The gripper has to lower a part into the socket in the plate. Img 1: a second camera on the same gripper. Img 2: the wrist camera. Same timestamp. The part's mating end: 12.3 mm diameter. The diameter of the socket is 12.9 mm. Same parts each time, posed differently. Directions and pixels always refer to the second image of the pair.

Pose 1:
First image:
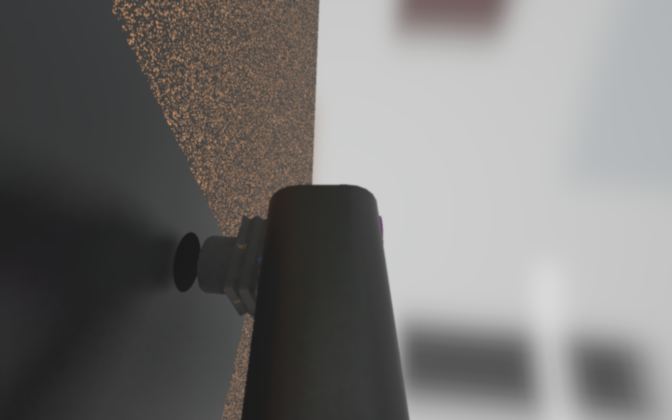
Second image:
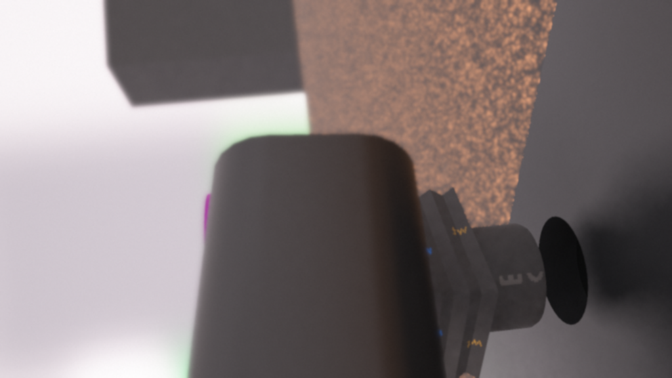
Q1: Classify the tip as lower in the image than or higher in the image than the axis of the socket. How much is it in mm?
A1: 0.0 mm
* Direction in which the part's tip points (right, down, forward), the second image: [0.99, -0.09, 0.10]
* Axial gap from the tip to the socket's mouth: 4.5 mm

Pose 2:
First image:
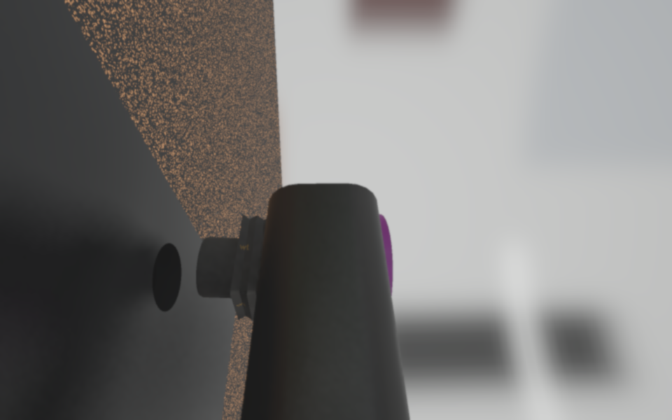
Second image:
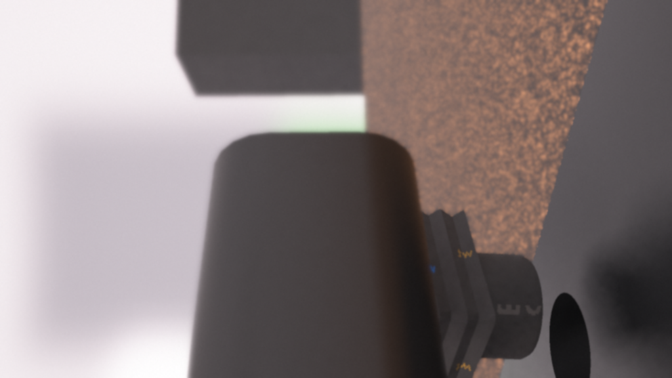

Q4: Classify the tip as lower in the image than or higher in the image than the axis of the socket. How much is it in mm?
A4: Higher, 4.9 mm
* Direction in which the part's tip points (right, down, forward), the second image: [0.99, 0.06, 0.11]
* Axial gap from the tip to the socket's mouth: 5.2 mm
